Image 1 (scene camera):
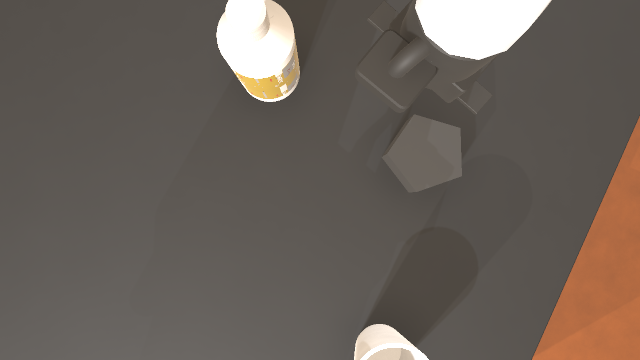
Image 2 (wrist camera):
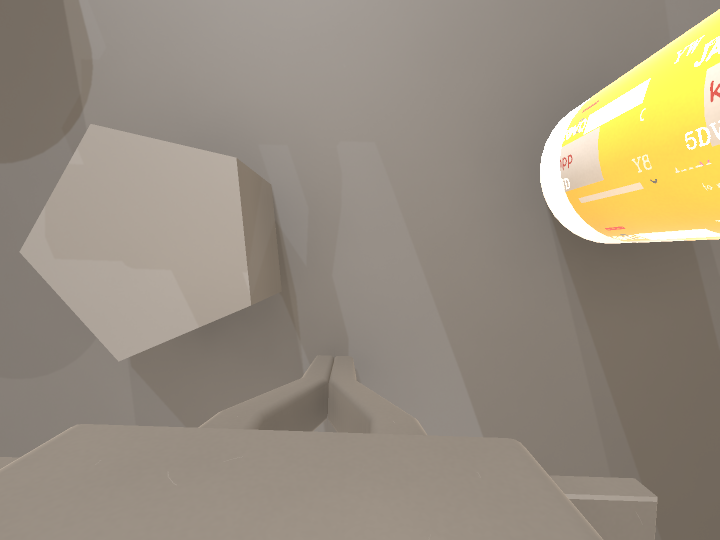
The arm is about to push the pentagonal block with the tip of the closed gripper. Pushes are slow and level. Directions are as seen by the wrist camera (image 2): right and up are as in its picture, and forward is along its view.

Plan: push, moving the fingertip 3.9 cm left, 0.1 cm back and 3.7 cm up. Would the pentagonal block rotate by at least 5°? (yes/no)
no
